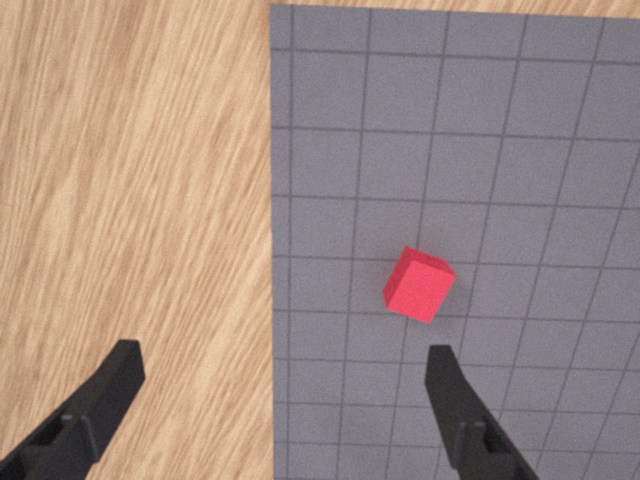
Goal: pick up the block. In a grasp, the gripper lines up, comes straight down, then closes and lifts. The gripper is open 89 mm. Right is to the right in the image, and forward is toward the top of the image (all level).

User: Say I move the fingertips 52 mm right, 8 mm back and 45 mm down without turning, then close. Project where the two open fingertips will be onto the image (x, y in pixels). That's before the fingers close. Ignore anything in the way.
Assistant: [311, 306] and [523, 310]

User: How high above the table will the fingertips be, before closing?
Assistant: 23 mm

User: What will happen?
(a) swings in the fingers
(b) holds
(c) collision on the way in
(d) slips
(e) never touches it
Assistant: e

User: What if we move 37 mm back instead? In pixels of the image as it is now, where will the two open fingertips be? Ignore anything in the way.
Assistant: [160, 446] and [415, 450]

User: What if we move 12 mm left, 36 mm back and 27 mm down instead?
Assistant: [155, 388] and [374, 392]

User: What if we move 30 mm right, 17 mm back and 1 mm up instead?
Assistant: [241, 405] and [513, 409]

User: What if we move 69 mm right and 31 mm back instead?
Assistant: [358, 433] and [618, 438]
